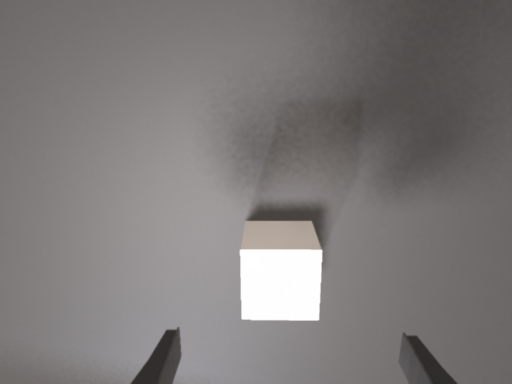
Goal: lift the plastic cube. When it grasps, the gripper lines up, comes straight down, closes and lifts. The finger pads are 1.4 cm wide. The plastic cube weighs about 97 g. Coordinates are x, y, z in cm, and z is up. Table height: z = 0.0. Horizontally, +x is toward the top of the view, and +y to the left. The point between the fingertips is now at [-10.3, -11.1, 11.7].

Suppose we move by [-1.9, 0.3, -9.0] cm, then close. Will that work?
Yes.

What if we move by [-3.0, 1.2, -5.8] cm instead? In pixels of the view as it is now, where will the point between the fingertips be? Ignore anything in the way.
[261, 317]
